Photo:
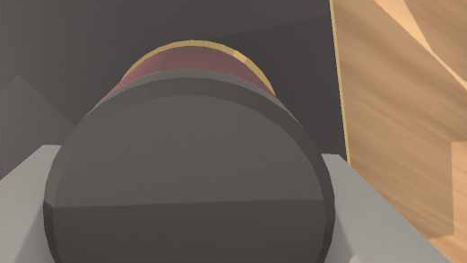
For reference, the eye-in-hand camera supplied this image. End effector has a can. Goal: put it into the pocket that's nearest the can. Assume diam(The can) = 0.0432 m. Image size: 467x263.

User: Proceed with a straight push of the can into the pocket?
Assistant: Yes. It's lined up and straight, so push it straight in.

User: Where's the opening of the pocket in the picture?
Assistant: (194, 130)

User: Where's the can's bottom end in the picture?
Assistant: (192, 129)

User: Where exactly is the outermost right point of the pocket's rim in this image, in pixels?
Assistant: (281, 130)

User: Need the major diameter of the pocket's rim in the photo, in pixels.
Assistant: 174

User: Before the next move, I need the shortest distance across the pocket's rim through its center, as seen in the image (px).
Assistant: 169

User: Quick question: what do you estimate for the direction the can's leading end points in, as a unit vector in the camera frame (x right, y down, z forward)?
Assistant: [-0.01, -0.34, 0.94]

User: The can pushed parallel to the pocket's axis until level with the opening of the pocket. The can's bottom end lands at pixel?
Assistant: (192, 128)
